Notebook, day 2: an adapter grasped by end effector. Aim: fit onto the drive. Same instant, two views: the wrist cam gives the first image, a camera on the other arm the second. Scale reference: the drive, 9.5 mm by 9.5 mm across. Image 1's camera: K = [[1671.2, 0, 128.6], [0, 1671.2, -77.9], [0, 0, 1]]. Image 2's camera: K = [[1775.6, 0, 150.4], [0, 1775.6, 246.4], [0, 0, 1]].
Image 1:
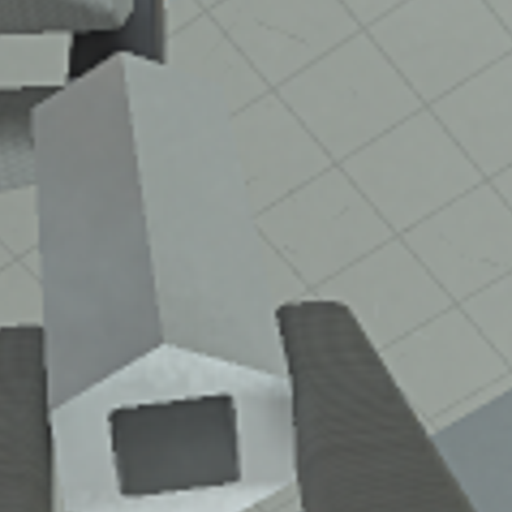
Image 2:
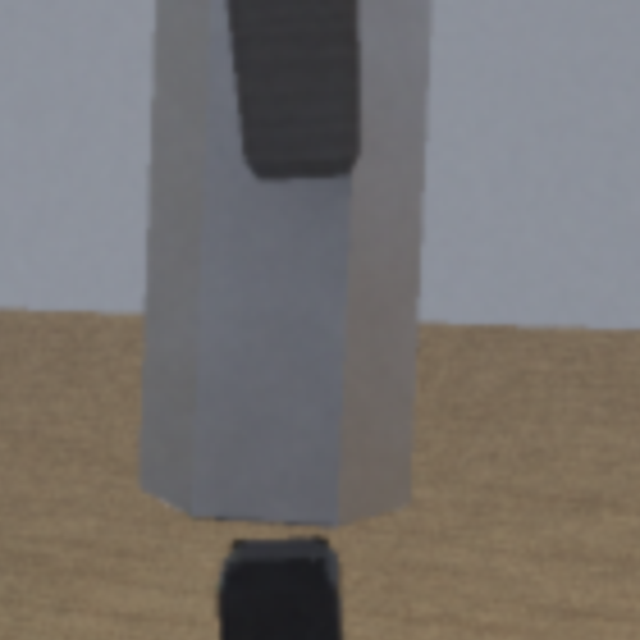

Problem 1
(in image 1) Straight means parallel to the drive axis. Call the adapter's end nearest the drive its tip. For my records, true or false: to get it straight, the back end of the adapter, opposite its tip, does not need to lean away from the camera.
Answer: True
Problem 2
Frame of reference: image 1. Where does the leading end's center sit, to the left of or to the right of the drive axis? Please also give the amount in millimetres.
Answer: right, 1.4 mm
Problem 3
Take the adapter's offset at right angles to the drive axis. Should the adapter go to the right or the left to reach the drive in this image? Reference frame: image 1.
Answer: The left
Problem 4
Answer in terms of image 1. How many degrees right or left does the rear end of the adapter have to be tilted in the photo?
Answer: 5.0° left.
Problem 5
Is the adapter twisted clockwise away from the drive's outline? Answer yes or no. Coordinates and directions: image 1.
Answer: Yes
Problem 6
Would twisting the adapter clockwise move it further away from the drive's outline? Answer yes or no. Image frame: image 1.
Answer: Yes
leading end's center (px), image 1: (132, 139)
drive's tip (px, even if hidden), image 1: (118, 123)
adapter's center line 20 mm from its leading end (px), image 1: (151, 272)
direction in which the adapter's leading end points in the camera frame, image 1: [-0.08, -0.48, 0.87]
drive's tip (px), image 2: (277, 548)
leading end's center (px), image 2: (272, 499)
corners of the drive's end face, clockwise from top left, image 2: (231, 536), (326, 532), (326, 561), (225, 565)
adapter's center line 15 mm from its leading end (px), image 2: (280, 312)
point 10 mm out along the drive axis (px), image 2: (268, 425)
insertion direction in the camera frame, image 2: [0.08, 0.99, 0.12]
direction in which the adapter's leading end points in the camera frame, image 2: [-0.03, 1.00, 0.06]
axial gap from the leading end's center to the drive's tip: 3.6 mm
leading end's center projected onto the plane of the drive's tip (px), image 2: (275, 543)
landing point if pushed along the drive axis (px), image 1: (132, 120)
